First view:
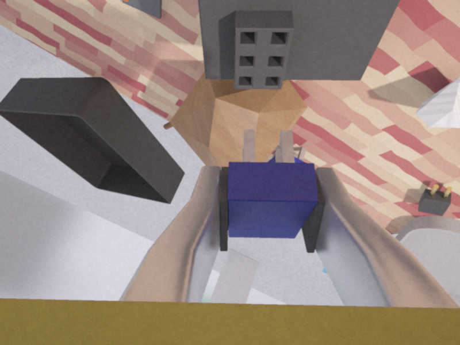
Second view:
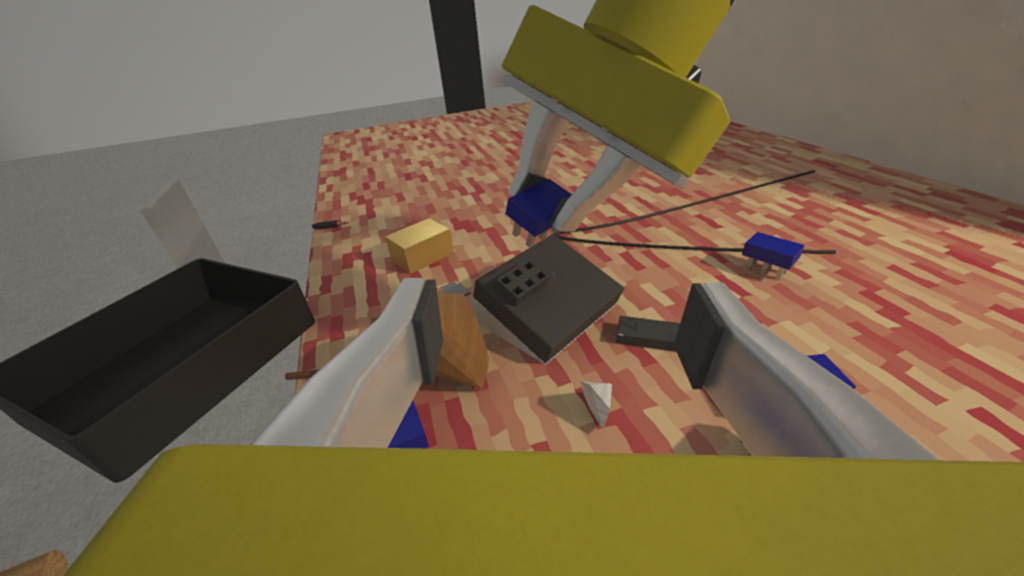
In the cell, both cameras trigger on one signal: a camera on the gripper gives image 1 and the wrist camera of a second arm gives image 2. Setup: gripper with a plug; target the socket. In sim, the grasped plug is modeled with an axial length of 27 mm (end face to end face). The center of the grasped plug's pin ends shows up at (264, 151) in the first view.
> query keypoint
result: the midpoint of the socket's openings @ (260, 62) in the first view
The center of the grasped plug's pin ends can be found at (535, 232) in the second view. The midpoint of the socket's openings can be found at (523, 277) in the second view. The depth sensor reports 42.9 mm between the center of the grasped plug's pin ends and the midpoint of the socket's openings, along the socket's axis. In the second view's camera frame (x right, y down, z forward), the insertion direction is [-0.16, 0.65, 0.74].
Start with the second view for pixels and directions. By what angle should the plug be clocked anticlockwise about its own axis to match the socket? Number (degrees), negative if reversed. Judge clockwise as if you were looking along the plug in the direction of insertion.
0

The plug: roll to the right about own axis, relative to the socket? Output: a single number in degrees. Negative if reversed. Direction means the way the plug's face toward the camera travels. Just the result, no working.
0

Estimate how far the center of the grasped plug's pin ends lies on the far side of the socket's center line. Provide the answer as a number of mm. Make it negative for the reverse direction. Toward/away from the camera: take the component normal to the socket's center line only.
0
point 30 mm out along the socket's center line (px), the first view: (262, 121)
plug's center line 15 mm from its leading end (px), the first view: (265, 189)
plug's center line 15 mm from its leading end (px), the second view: (540, 214)
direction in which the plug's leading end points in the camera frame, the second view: [-0.16, 0.65, 0.74]
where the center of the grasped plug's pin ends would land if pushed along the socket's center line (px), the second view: (523, 277)
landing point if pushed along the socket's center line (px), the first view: (261, 62)
